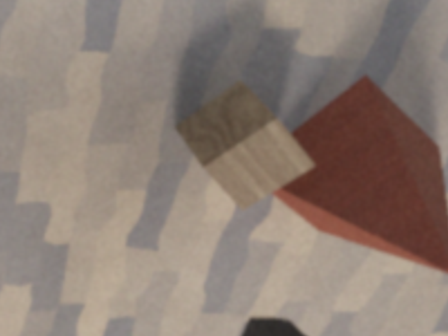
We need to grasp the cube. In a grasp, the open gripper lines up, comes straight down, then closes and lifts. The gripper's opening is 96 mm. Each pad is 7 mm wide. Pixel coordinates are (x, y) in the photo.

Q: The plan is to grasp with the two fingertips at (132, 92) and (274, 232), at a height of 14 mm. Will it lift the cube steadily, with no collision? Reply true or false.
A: true
